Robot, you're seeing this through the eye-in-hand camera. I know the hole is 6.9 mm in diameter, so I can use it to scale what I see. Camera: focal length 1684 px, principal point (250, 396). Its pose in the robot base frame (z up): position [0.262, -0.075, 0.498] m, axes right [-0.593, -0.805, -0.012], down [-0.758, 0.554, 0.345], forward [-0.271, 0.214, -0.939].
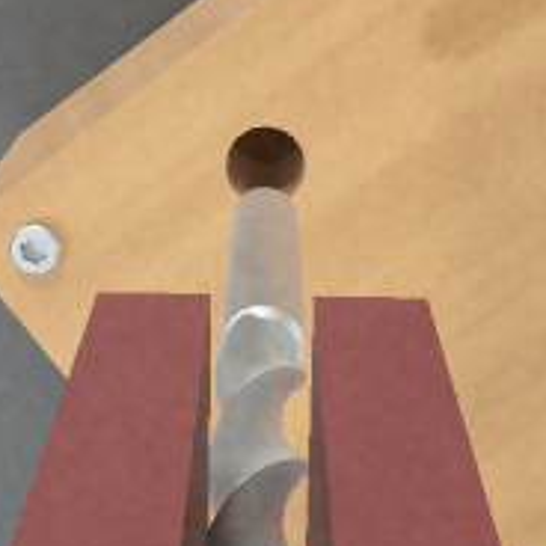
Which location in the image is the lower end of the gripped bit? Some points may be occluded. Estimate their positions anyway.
(264, 219)
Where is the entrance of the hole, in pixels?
(265, 165)
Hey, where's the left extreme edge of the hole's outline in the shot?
(225, 165)
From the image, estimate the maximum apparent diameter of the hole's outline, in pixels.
80 px
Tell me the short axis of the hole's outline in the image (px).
78 px
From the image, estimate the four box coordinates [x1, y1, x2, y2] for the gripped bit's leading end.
[237, 192, 291, 245]
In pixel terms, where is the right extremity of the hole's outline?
(305, 166)
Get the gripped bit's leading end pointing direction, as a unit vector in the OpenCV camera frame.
[0.01, -0.34, 0.94]
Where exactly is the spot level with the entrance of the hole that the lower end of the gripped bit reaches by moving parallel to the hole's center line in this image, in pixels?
(265, 162)
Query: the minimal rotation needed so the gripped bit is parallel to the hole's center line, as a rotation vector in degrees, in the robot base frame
[0, 0, 0]
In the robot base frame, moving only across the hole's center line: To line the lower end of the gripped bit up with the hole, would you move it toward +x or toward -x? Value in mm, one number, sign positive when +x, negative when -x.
0
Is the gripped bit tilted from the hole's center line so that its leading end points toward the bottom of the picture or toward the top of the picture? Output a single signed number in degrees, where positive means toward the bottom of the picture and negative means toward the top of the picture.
0.0
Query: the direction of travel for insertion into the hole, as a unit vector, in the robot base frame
[0.00, 0.00, -1.00]
